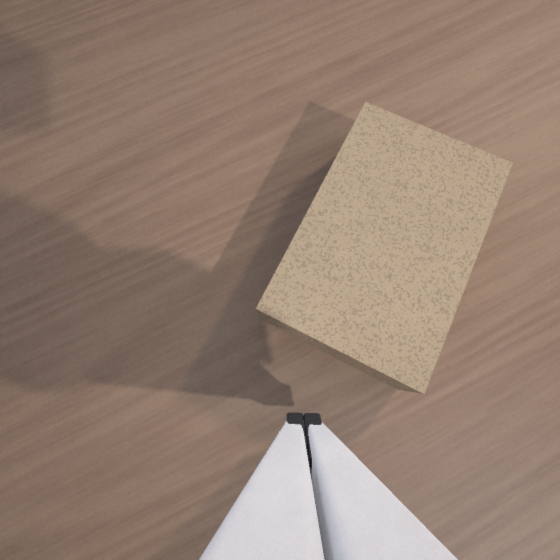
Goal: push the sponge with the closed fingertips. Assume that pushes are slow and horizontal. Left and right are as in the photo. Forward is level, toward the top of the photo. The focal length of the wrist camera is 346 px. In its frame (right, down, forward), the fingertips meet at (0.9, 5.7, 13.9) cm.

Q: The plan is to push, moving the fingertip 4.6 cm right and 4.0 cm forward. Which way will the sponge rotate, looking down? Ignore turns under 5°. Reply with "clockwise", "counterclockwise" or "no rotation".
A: counterclockwise
